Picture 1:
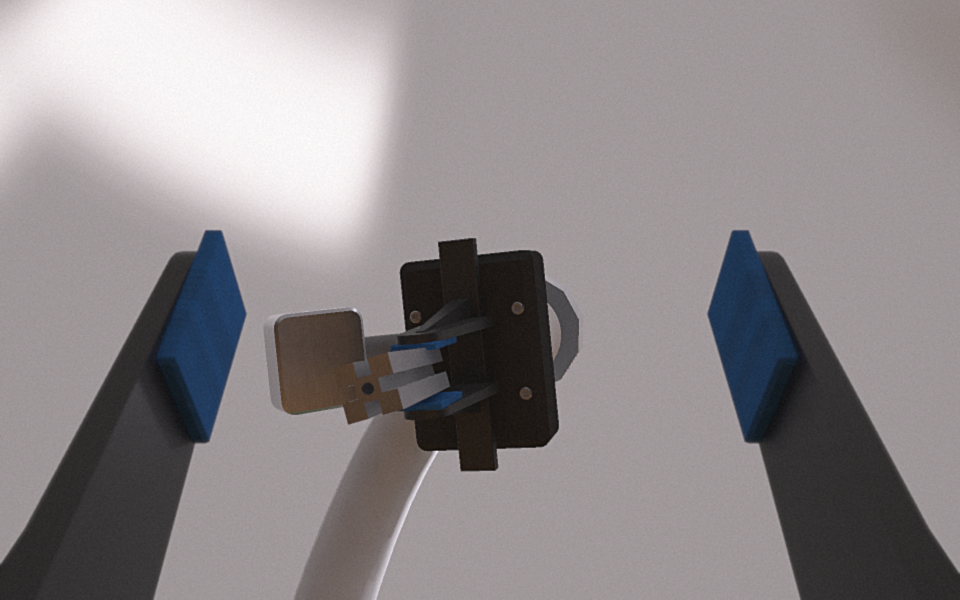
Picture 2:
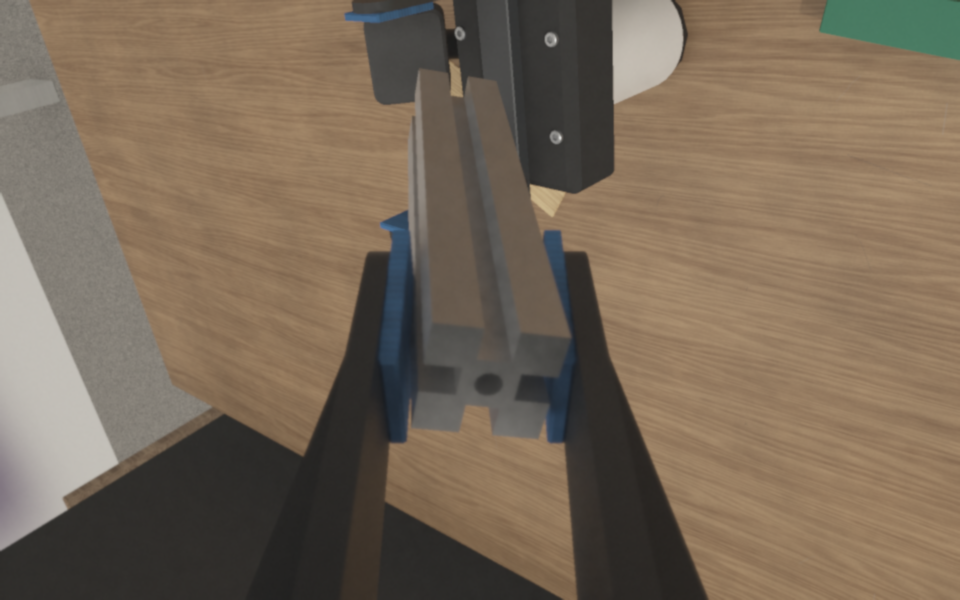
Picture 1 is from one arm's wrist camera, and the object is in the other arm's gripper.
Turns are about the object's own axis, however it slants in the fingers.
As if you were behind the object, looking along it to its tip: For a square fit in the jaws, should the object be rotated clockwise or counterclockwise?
counterclockwise
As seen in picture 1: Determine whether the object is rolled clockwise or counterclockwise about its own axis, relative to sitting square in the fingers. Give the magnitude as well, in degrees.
11.0° counterclockwise
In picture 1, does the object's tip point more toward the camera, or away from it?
toward
